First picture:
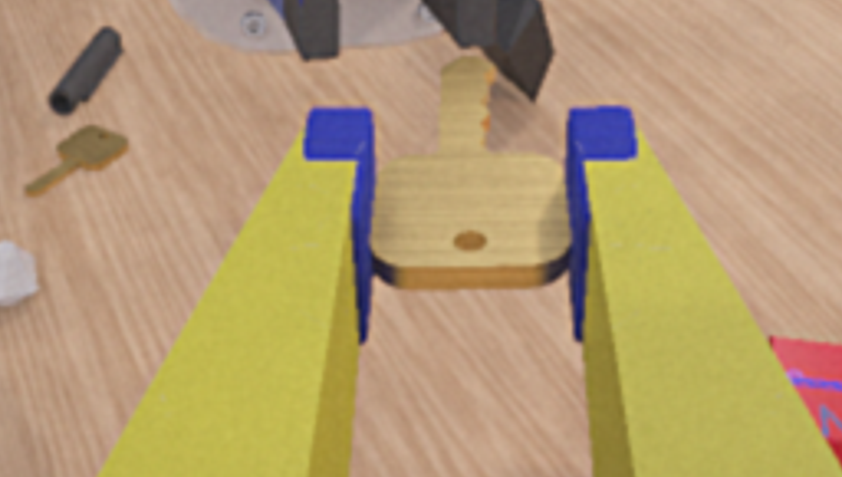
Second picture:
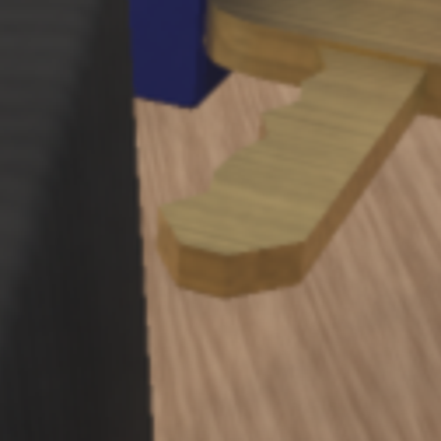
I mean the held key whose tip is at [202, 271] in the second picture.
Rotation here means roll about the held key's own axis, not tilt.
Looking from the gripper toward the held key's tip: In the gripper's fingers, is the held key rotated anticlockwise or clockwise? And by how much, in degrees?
anticlockwise, 1.0°
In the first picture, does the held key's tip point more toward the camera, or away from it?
away
